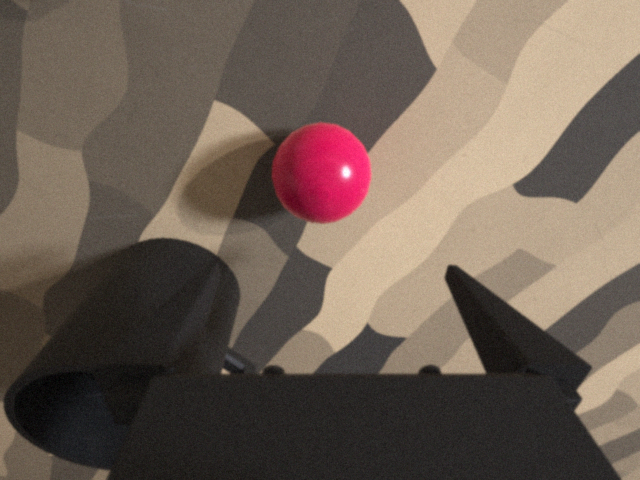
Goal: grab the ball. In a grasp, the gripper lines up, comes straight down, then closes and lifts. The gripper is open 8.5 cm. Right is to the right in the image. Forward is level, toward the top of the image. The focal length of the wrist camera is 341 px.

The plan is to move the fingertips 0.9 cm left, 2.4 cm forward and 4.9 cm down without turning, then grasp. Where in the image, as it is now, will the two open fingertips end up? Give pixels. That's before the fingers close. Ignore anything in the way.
(215, 161) and (401, 165)

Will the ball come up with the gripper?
Yes

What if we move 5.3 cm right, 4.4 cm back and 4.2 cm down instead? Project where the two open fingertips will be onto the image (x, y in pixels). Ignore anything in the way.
(346, 285) and (499, 287)

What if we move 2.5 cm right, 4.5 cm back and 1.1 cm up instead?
(291, 373) and (492, 372)

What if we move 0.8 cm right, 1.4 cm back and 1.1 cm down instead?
(248, 279) and (449, 281)

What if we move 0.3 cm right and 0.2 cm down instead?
(228, 265) and (451, 267)
